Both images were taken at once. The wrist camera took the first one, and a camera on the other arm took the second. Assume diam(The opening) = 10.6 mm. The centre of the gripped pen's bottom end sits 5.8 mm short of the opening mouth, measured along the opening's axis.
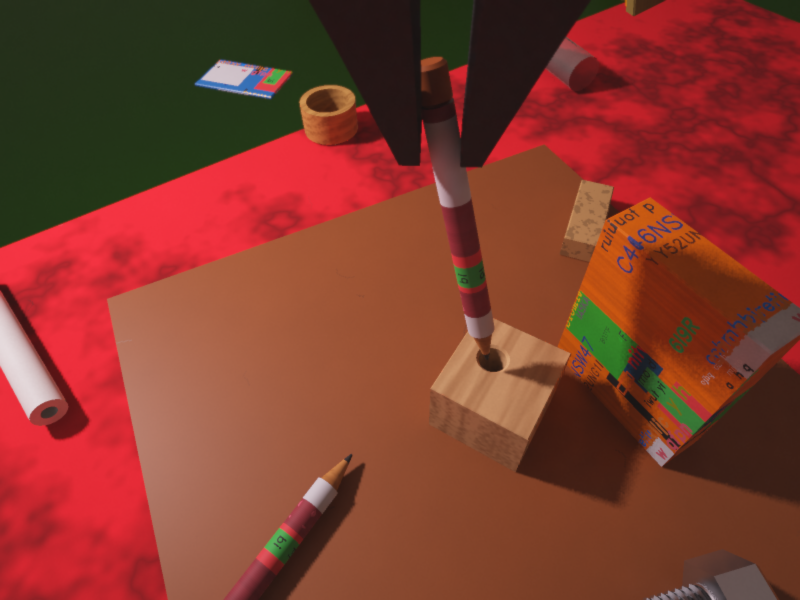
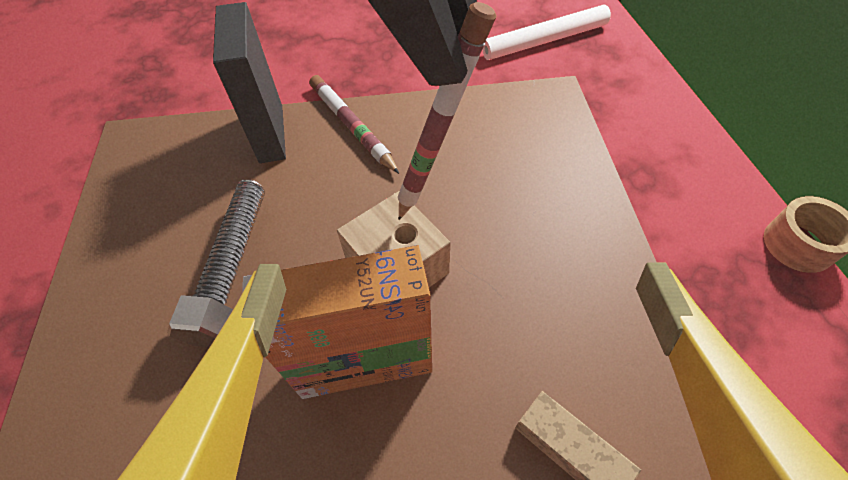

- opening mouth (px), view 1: [493, 358]
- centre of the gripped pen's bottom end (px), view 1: [487, 359]
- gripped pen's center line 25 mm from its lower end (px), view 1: [476, 306]
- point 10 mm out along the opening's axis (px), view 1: [496, 344]
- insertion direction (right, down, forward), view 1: [0.03, 0.61, 0.79]
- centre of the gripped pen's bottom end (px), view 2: [399, 219]
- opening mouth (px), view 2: [405, 233]
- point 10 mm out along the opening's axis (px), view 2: [403, 221]
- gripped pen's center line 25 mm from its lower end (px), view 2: [413, 183]
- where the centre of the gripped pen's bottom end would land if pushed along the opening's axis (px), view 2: [399, 226]
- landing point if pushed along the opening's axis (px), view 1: [485, 367]
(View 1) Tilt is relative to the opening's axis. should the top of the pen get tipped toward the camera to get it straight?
yes
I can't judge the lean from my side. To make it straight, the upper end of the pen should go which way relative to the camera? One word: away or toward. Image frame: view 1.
toward
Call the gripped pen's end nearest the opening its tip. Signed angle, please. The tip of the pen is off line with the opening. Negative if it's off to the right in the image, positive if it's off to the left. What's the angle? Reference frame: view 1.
-16°
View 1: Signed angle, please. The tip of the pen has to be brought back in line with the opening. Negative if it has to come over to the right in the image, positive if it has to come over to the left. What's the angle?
16°
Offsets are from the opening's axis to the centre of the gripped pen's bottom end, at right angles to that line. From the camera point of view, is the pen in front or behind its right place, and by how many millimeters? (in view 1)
In front, 5 mm
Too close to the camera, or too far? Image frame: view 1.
Too close.
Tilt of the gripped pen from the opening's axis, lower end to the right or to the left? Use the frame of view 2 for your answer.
left
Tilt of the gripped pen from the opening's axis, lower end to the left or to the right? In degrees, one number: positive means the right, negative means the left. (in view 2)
-19
